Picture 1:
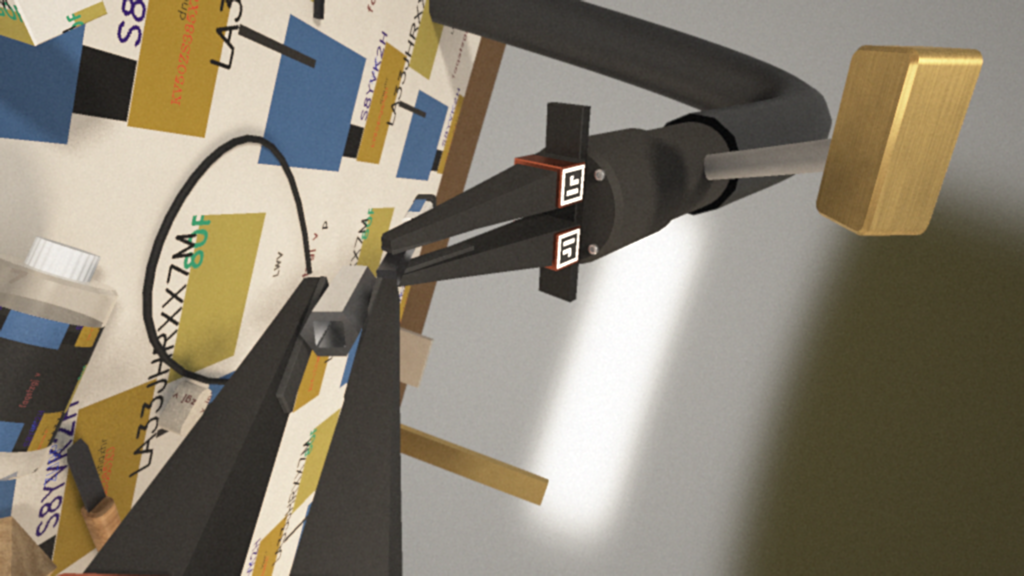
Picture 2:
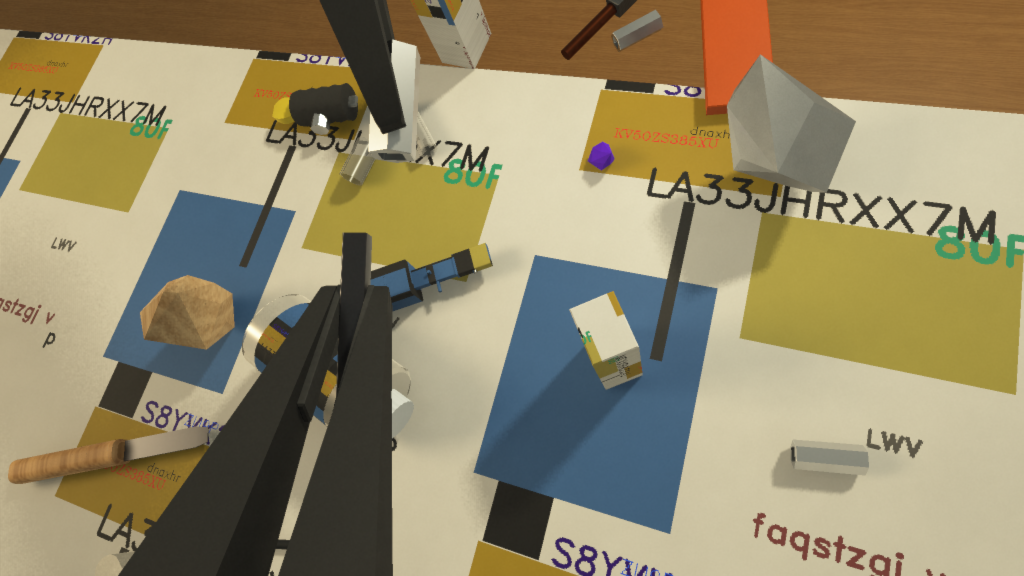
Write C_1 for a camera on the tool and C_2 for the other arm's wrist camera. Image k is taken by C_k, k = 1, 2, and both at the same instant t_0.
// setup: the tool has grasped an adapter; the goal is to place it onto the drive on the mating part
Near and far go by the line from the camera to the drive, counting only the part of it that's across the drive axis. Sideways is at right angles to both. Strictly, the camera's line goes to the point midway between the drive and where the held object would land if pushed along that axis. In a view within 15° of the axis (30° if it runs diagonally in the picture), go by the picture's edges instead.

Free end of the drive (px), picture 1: [386, 279]
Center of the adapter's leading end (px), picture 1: [356, 284]
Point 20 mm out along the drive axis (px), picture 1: [372, 306]
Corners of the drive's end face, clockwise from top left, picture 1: [375, 269], [396, 270], [397, 288], [377, 288]
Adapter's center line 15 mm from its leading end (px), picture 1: [344, 307]
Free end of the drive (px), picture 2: [357, 234]
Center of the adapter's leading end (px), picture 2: [392, 156]
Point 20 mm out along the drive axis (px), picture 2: [360, 161]
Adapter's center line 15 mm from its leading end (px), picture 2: [395, 103]
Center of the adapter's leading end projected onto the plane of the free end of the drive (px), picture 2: [389, 237]
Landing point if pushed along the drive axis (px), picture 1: [375, 256]
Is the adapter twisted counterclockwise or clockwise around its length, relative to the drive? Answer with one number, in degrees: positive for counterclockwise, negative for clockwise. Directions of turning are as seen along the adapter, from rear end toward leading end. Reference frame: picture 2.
0
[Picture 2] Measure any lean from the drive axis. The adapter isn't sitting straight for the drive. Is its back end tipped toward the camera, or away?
Toward
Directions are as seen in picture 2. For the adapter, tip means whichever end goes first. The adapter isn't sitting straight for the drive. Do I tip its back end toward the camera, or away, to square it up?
Away
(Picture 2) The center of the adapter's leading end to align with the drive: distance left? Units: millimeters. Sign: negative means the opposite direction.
8.3
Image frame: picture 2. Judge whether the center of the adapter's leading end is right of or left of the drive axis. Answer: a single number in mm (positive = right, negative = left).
8.3
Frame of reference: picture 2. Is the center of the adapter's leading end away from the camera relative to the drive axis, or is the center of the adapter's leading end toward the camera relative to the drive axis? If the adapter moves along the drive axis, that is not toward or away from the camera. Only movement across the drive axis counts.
Away
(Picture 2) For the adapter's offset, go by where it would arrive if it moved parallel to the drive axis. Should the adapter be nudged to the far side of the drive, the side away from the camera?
No
